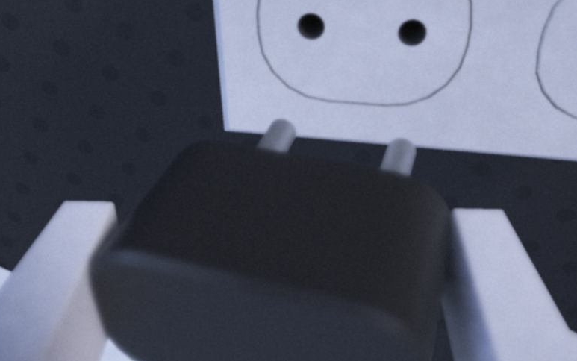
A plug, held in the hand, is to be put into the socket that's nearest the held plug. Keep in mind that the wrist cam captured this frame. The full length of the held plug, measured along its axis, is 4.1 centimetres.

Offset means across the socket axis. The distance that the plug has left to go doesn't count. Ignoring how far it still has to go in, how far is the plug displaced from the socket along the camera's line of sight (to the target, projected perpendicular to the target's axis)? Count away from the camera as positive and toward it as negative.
+6 mm
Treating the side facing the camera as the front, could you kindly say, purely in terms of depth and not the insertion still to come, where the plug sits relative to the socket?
Behind it
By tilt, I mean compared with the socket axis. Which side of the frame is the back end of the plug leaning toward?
Left
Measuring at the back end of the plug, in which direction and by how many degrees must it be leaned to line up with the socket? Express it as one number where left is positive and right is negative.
-8°
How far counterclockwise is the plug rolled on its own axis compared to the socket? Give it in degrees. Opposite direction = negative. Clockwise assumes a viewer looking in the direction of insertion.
0
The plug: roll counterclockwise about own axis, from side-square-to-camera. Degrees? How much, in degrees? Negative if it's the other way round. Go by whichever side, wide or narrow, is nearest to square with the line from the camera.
+18
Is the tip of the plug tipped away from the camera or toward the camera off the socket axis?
Toward
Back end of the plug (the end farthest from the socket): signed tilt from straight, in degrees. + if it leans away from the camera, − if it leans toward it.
2°
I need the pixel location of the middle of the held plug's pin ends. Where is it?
(341, 138)
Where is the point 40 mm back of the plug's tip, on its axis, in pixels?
(250, 338)
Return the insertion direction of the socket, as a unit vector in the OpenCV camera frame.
[0.16, -0.59, 0.79]
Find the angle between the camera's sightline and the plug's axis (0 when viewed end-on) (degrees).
36°
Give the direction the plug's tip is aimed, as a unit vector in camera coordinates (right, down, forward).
[0.29, -0.59, 0.75]
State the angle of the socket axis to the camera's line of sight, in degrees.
23°
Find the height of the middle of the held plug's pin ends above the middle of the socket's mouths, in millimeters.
29 mm
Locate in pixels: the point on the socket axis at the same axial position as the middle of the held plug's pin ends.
(345, 105)
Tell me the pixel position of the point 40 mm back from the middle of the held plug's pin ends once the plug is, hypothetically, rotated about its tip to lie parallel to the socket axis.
(301, 342)
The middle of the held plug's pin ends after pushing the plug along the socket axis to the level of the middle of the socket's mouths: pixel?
(357, 58)
